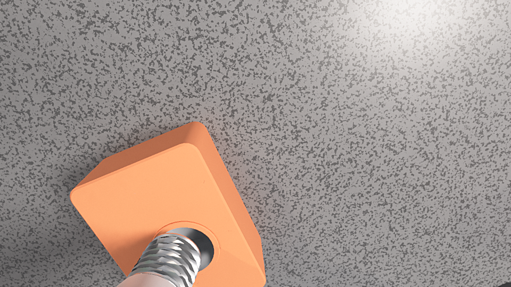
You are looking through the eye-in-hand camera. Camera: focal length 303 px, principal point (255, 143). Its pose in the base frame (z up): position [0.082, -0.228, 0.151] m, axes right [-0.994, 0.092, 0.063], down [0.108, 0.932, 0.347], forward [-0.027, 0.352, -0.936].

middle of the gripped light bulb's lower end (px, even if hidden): (175, 254)
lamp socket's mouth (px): (185, 251)
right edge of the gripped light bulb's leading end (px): (199, 262)
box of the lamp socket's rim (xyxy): [155, 227, 214, 274]
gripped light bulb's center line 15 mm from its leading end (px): (162, 279)
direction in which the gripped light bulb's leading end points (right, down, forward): [0.10, -0.33, 0.94]
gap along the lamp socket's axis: 2.1 mm
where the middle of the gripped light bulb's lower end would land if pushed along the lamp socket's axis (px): (176, 251)
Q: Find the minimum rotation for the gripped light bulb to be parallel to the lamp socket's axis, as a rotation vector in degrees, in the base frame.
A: [-2, -9, 0]
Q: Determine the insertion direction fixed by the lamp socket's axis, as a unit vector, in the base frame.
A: [0.00, 0.00, -1.00]
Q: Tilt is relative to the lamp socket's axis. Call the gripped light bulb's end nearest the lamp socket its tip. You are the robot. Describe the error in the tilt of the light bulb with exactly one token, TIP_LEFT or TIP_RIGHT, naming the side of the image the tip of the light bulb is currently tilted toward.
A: TIP_RIGHT
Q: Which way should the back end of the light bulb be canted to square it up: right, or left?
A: It should be canted right.
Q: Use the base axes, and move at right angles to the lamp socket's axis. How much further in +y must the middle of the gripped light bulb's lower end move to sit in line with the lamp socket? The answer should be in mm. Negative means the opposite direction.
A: +0.6
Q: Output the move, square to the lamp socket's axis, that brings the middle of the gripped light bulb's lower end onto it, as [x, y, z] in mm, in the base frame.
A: [-4.1, 0.6, 0.0]
